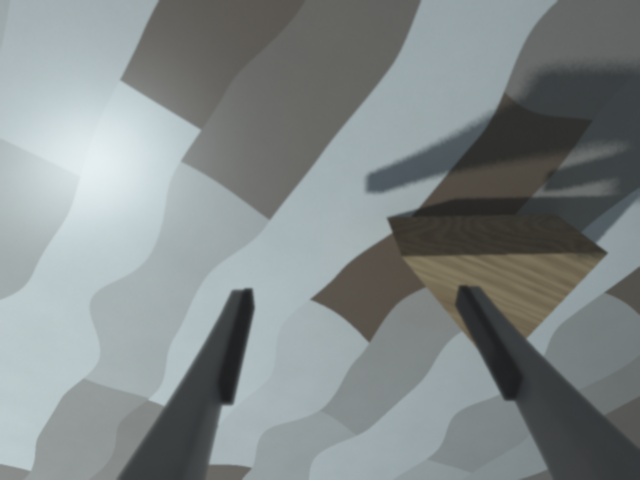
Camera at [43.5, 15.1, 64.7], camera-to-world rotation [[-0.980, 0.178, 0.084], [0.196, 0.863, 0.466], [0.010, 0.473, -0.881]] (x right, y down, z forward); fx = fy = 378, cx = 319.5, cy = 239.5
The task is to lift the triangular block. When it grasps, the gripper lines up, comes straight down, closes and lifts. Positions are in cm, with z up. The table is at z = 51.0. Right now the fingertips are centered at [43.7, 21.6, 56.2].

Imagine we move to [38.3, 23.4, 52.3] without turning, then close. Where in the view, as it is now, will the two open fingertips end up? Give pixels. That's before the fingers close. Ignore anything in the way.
[421, 250] and [568, 248]

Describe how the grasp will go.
A finger hits the triangular block on the way in.

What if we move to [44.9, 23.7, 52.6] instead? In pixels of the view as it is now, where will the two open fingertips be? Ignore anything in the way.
[252, 290] and [395, 288]

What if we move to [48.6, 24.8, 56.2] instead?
[137, 400] and [308, 397]

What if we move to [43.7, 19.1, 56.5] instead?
[223, 222] and [457, 219]

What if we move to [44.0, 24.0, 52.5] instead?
[276, 290] and [417, 288]
